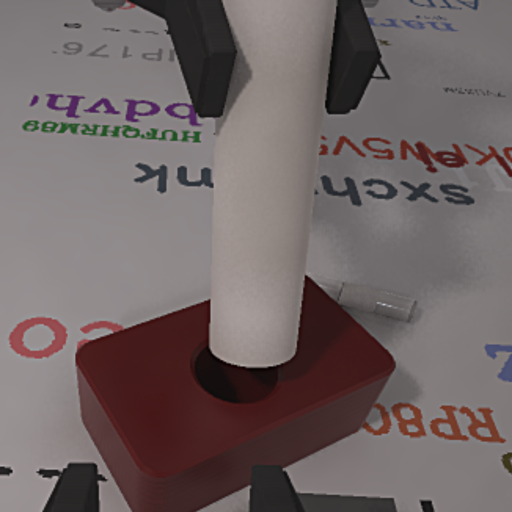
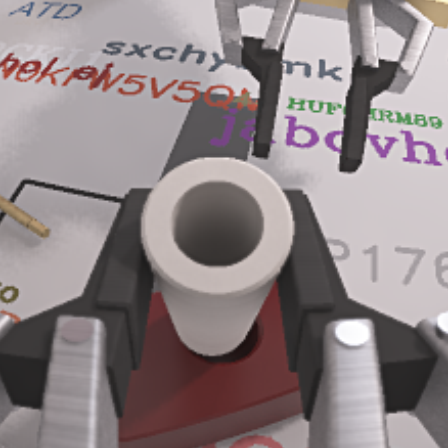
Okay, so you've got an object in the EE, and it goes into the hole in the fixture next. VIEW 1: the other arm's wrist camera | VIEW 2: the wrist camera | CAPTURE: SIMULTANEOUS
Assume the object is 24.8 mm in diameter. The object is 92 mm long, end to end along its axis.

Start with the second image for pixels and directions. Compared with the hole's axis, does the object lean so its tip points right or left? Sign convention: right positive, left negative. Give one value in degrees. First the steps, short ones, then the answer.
Tip at (212, 319)
50 mm back along its center line: (214, 284)
If it were straight, that would be at (212, 223)
The difference has a component of 3.1 px right
At about 4.08 px/mm, that's 3.1 / 4.08 = 0.8 mm
Its top leans asin(0.8 / 50) = 1° that way, so its tip points left
So: -1

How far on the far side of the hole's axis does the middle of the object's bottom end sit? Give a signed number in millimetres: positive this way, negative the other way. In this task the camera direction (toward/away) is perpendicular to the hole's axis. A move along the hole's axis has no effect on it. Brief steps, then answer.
The second image: tip at (212, 319), hole at (222, 329)
The first image: tip at (252, 346), hole at (237, 366)
Let g be the gap along the axis, d the offset away from the second image's camera, and s the offset to the right in the second image
s ≈ -3.4 mm
In the second image it looks 3.2 mm out along the axis: 0.47 g + 0.88 d + 0.02 s = 3.2
In the first image it looks 6.8 mm out along the axis: 0.67 g - 0.68 d - 0.3 s = 6.8
Solving: g = 8.0 mm, d = -0.6 mm
So: -0.6

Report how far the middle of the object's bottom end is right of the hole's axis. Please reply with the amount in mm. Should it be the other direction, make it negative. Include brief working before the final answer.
Tip at (212, 319), hole at (222, 329)
Gap along the axis ≈ 8.0 mm
Pushed straight in, it lands at (212, 330)
Its miss has a component of 10.1 px left
Scale that way ≈ 2.93 px/mm
Offset = 10.1 / 2.93 = 3.4 mm
So: -3.4

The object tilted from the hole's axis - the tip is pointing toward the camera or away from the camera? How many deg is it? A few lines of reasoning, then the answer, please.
If it were straight, the object would be seen about 29° from end-on
It's seen about 10° from end-on
Its top leans 29 - 10 = 19° toward the camera, so its tip points away from the camera
So: away, 19 deg
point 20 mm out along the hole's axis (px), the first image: (248, 318)
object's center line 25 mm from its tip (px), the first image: (258, 263)
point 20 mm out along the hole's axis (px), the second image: (223, 299)
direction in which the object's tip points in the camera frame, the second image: [0.00, 0.55, 0.83]
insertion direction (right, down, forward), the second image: [0.01, 0.80, 0.60]
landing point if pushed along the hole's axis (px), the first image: (247, 364)

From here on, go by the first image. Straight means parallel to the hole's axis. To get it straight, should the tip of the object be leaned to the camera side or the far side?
Lean it 18° to the far side.

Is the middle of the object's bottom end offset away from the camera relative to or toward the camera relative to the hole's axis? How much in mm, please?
away, 1.9 mm

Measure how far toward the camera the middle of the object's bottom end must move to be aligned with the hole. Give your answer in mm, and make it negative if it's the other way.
+1.9
